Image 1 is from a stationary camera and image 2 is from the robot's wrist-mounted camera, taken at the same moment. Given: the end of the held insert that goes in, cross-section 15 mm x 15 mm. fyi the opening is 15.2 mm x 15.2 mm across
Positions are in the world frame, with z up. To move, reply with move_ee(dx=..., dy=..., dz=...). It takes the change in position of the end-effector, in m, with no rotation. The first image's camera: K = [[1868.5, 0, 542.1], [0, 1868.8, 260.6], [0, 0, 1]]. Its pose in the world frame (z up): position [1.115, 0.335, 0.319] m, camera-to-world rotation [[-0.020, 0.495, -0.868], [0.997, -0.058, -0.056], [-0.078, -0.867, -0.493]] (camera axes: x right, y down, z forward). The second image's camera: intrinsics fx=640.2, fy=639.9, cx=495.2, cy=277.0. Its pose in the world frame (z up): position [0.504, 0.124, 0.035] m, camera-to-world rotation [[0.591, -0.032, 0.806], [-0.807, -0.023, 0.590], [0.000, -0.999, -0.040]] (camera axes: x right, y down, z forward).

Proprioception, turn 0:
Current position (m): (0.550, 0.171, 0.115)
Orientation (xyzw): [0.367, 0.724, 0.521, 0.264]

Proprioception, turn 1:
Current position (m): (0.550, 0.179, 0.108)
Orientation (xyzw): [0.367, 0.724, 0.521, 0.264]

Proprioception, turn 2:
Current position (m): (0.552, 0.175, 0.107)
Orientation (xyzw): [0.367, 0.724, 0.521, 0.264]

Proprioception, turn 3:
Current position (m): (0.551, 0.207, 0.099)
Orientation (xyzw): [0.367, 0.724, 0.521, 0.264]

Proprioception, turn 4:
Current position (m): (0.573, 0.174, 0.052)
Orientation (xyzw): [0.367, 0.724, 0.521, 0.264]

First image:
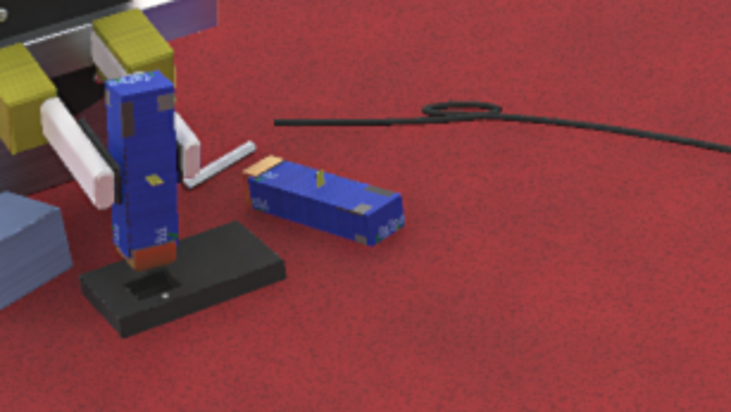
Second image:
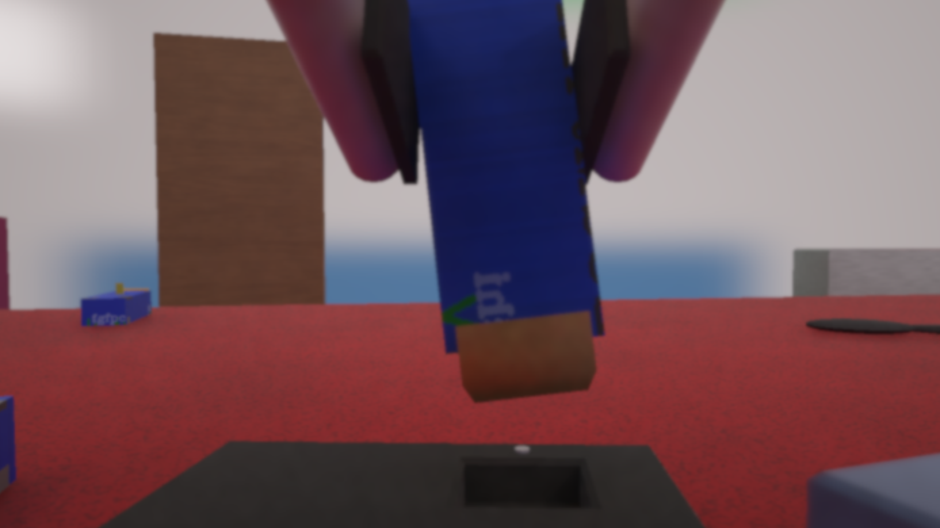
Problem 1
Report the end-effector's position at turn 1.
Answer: (0.550, 0.179, 0.108)
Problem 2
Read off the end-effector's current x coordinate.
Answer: 0.573
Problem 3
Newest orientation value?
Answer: [0.367, 0.724, 0.521, 0.264]
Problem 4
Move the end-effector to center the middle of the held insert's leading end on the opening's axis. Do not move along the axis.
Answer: move_ee(dx=-0.002, dy=0.000, dz=0.000)
